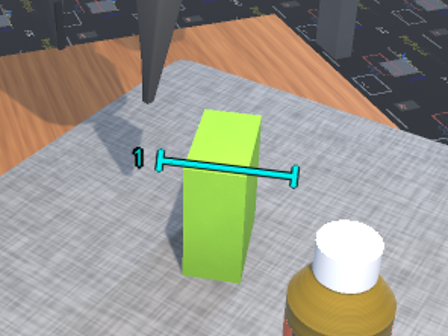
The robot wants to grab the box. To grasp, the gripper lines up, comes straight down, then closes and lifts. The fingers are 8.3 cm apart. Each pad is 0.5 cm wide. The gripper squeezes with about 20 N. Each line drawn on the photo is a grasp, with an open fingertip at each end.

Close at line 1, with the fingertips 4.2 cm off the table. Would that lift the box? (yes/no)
yes
